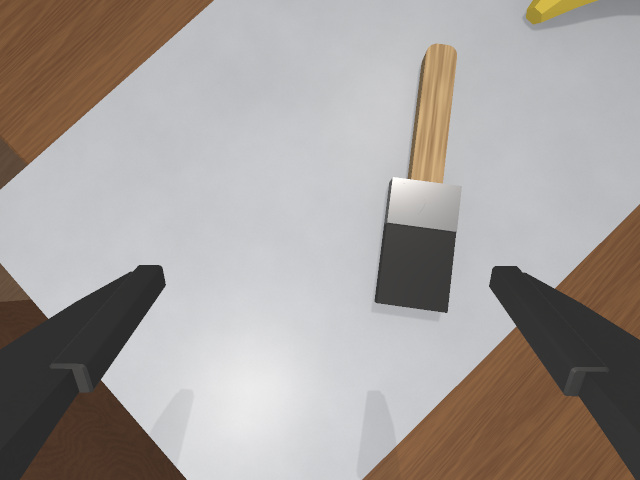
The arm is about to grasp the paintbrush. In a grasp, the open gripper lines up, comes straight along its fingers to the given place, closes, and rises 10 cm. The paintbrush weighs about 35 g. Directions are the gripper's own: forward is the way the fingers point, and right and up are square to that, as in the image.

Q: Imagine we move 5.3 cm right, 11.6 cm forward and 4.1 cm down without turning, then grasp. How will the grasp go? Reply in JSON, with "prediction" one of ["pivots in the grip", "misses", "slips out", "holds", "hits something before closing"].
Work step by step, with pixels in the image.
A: Open fingertips: (341, 236) and (497, 237)
Their height above the table: 0.6 cm
Way in: clear.
The fingers overlap it by 0.8 cm from their tips.
Width at the pads: 3.9 cm
Once gripped, the pads press on it about 5° from head-on.
Weight: about 35 g
Center of mass: (423, 193)
The pads can hold that.
Answer: {"prediction": "holds"}

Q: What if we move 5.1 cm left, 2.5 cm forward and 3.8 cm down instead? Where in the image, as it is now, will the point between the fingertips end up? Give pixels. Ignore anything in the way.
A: (187, 331)

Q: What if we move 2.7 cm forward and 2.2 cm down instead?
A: (326, 291)
